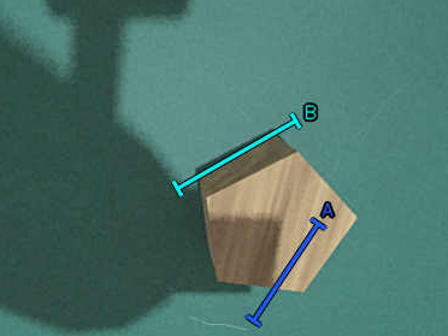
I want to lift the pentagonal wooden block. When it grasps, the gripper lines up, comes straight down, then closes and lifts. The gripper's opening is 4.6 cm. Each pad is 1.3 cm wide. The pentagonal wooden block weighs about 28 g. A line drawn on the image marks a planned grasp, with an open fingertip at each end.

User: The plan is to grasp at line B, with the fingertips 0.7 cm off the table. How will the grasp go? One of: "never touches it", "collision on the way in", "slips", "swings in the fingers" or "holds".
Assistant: holds
